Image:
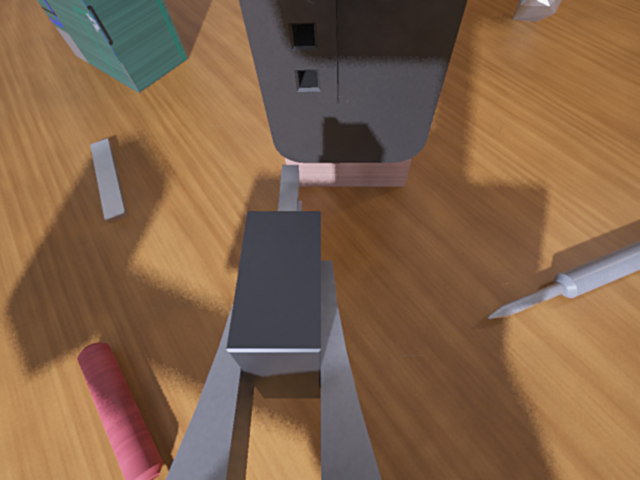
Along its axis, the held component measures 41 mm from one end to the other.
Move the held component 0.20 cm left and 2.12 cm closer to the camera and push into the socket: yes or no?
No. Swing the held component's rear end 6 degrees farther from the camera, pivoting on its leading end. Roll it 3 degrees counterclockwise, as seen from its rear end. Then make that move, and push it straight in.
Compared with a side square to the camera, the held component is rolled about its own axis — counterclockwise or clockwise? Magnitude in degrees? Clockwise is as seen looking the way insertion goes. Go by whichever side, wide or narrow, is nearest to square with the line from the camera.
counterclockwise, 6 degrees
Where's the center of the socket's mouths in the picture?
(303, 37)
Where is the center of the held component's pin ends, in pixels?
(294, 205)
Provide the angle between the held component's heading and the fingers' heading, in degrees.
0 degrees
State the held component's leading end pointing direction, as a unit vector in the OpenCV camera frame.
[0.00, -0.83, 0.56]
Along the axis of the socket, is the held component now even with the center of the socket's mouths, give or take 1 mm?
no
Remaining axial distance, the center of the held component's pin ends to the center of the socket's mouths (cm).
3.51 cm
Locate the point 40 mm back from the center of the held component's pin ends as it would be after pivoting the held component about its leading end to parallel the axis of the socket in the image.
(278, 377)
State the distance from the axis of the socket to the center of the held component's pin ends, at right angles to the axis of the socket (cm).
2.13 cm
